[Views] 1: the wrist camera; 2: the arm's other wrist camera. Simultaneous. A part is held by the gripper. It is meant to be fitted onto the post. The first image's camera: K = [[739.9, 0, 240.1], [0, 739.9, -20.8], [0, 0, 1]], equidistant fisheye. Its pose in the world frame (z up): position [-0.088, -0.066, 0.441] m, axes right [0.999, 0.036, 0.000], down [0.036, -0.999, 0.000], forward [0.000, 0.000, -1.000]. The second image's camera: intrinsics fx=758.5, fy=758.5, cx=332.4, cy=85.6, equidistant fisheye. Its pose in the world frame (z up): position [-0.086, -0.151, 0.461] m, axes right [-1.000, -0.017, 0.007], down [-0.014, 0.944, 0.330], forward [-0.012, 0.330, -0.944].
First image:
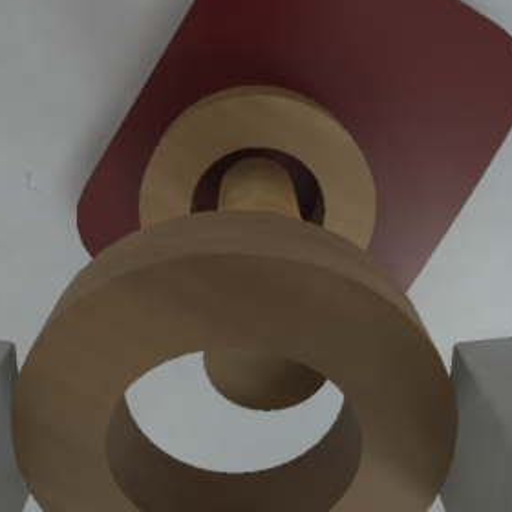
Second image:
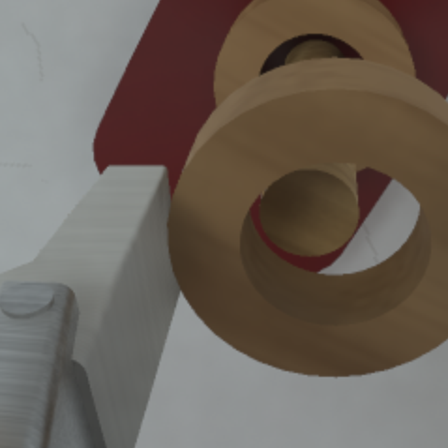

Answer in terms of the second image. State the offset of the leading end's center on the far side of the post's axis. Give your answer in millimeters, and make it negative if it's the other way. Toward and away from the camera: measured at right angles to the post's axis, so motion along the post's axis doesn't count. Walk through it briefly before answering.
The second image: leading end at [334, 202], post at [309, 214]
The first image: leading end at [234, 389], post at [268, 358]
Let g be the gap along the axis, d the offset away from the second image's camera, and s the offset to the right in the second image
s ≈ 3.3 mm
In the second image it looks -1.6 mm out along the axis: 0.48 g + 0.87 d - 0.03 s = -1.6
In the first image it looks 2.9 mm out along the axis: 0.49 g - 0.87 d - 0.1 s = 2.9
Solving: g = 1.8 mm, d = -2.7 mm
Answer: -2.7

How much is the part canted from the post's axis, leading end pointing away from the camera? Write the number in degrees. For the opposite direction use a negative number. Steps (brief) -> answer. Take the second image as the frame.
If it were straight, the part would be seen about 28° from end-on
It's seen about 28° from end-on
Its rear end leans 28 - 28 = 0°
Answer: 0
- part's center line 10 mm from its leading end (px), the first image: [233, 446]
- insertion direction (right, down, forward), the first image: [0.00, 0.00, 1.00]
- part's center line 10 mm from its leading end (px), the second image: [335, 243]
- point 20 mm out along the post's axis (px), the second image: [305, 303]
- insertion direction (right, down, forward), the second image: [-0.01, -0.33, 0.94]
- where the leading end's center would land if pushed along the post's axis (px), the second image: [334, 196]
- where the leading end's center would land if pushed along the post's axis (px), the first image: [234, 380]

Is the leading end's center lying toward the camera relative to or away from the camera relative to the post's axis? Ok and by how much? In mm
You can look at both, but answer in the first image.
2.5 mm away

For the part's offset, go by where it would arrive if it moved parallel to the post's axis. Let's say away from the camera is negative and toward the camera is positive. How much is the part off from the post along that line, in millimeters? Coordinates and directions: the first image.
-2.5 mm

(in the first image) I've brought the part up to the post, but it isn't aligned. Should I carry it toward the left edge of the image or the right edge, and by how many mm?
The right edge, 3.5 mm

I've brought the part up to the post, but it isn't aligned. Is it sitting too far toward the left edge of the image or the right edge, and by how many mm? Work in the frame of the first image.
The left edge, 3.5 mm
